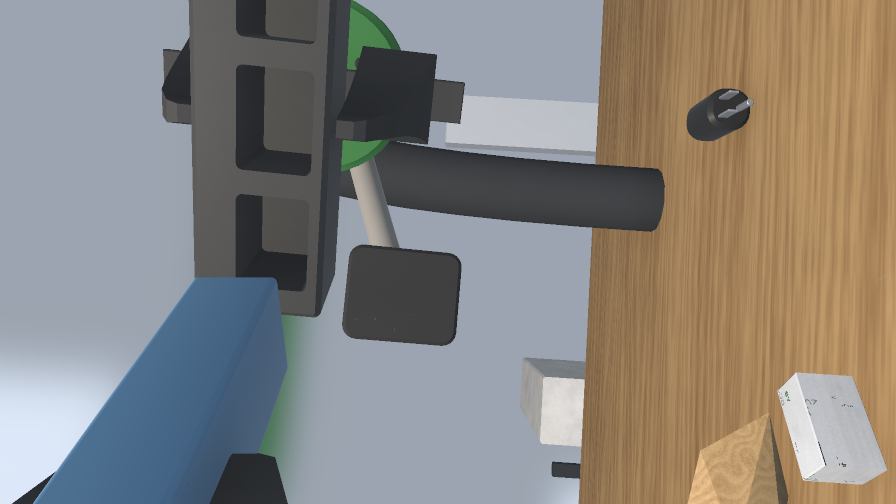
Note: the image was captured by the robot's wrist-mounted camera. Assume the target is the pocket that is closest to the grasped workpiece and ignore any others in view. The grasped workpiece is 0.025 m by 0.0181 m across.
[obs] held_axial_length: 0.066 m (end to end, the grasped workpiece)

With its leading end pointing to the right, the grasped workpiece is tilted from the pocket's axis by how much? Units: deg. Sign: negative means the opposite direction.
1
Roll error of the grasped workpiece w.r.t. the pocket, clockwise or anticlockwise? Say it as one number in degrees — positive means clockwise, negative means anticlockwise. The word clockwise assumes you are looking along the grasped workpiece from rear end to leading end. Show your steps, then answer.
Across its leading end, its midline runs from [205, 324] to [280, 324]
Matched to the pocket, that would run from [204, 321] to [280, 328]
So it's rolled about 6° anticlockwise
Final answer: -6
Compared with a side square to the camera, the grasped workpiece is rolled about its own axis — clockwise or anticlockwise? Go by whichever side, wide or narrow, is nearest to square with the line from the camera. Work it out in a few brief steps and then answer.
Across its leading end, its midline runs from [205, 324] to [280, 324]
Square to the camera, that would run from [207, 309] to [277, 339]
So it's rolled about 29° anticlockwise
Final answer: anticlockwise
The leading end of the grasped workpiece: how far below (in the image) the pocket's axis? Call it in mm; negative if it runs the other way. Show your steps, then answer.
Leading end at [242, 324], pocket at [271, 244]
Gap along the axis ≈ 29.3 mm
Pushed straight in, it lands at [272, 277]
Its miss has a component of 33.1 px toward the bottom of the picture
Scale that way ≈ 3.52 px/mm
Offset = 33.1 / 3.52 = 9.4 mm
Final answer: 9.4
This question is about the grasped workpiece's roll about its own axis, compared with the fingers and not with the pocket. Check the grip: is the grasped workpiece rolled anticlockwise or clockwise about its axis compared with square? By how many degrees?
0°
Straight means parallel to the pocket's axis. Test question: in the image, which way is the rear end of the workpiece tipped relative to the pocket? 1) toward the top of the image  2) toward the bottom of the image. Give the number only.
2
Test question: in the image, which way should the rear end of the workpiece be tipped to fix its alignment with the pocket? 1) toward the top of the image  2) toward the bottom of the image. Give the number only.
1
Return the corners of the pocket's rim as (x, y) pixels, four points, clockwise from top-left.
[235, 193], [309, 200], [305, 292], [235, 285]
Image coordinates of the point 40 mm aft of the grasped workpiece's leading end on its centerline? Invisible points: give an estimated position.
[178, 453]
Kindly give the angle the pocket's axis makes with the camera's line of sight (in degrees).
23°
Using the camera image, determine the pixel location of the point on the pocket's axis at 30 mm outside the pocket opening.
[240, 287]
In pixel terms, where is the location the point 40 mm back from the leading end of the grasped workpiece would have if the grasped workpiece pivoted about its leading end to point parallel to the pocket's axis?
[176, 430]
